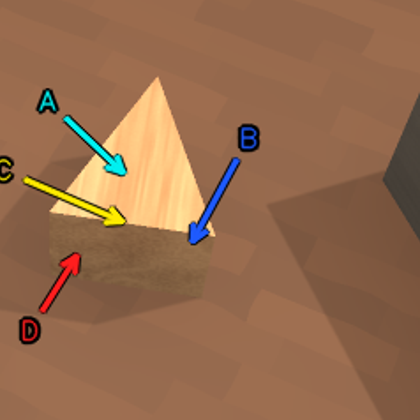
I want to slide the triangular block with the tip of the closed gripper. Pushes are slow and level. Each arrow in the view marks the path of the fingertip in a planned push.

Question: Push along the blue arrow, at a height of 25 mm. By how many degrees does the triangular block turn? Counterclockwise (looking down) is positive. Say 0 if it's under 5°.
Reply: -19
